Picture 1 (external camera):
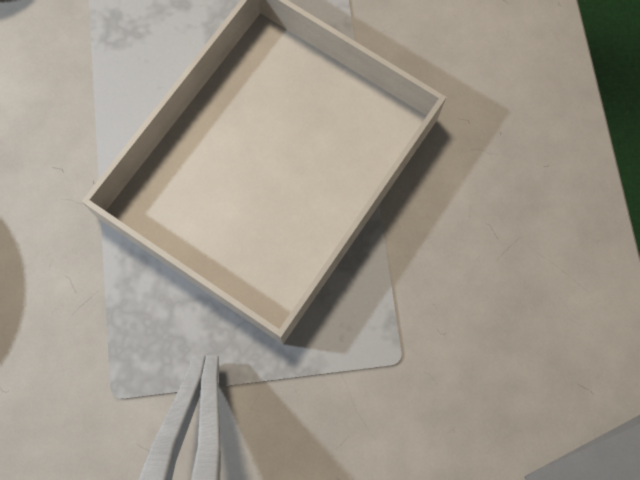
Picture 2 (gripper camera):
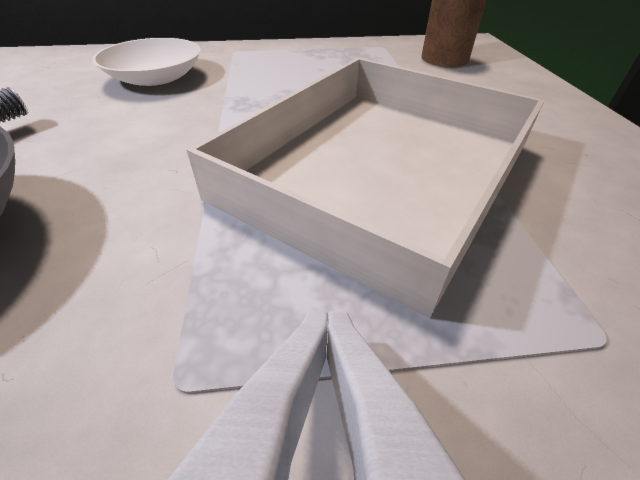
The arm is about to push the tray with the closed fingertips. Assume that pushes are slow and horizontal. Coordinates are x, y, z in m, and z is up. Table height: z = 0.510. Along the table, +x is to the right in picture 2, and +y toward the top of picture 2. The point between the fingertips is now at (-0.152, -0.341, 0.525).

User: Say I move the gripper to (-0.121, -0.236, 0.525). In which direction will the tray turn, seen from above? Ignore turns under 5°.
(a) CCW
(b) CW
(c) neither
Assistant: c

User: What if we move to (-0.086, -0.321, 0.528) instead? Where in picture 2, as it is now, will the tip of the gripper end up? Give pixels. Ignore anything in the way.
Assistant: (458, 289)
